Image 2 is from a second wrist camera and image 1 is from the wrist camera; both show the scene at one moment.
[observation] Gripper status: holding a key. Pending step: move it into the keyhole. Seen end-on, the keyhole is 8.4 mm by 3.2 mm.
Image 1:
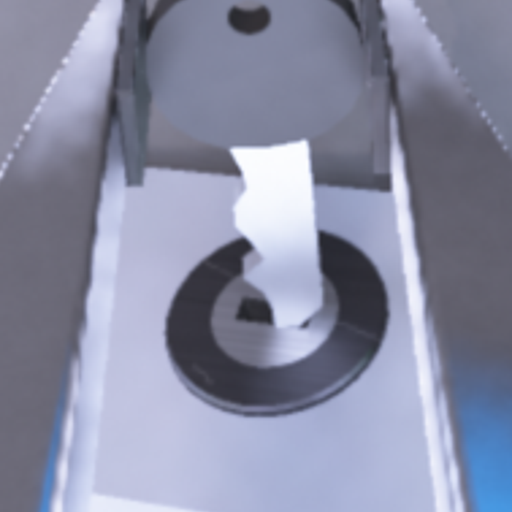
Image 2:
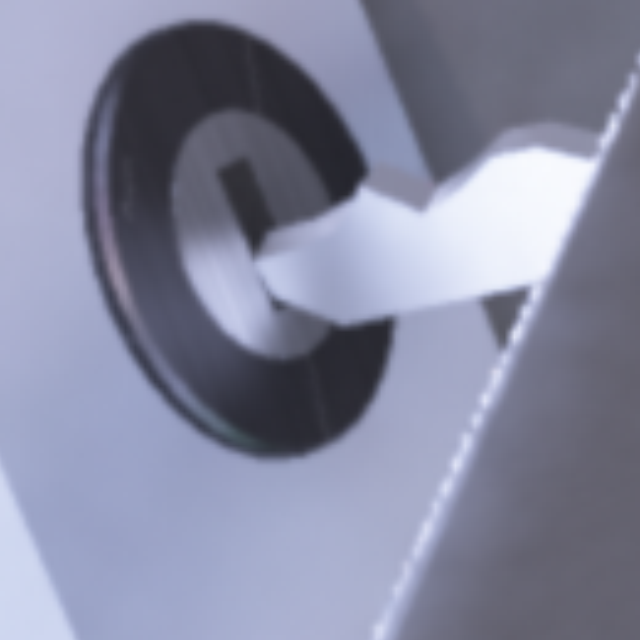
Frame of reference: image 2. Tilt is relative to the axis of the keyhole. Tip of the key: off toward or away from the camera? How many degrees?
Toward, 7°
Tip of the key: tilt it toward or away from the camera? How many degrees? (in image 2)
Away, 7°
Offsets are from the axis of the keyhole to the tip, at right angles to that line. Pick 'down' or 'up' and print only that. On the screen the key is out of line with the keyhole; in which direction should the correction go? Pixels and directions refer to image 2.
up
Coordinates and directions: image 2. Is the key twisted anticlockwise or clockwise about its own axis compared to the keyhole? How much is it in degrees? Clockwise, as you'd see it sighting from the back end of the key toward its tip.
anticlockwise, 19 deg
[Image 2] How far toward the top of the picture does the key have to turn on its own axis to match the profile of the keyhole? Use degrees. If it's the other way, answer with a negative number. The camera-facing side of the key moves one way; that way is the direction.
+19
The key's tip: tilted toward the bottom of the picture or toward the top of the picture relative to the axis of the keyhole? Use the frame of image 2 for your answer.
up
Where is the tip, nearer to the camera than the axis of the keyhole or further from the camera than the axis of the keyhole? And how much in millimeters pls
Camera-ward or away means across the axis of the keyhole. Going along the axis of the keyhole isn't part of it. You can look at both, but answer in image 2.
nearer, 0.3 mm
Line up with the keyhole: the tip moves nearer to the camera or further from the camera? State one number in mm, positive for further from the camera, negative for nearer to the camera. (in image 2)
+0.3
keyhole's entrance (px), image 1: (274, 313)
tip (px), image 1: (287, 317)
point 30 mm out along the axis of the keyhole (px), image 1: (214, 126)
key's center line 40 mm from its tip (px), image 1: (251, 26)
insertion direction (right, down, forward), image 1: [0.17, 0.69, 0.71]
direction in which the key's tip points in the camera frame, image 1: [0.07, 0.75, 0.65]
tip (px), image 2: (271, 263)
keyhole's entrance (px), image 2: (260, 234)
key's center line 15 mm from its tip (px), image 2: (516, 206)
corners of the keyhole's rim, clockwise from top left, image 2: (214, 171), (247, 154), (305, 295), (273, 314)
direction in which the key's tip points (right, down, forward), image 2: [-0.94, 0.21, 0.27]
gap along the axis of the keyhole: 0.3 mm
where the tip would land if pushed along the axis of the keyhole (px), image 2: (266, 265)
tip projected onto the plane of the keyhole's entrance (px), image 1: (287, 319)
